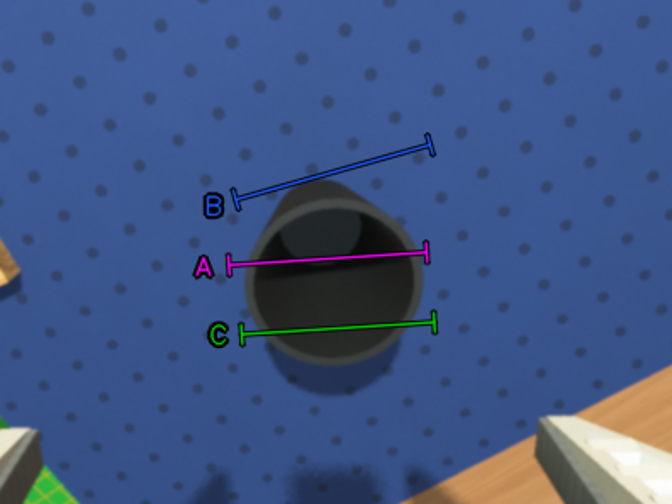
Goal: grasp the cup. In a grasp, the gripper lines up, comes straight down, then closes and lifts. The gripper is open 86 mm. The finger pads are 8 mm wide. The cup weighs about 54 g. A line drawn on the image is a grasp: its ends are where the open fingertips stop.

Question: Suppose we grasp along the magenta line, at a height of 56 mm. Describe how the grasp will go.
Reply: It's held firmly, and lifts cleanly.
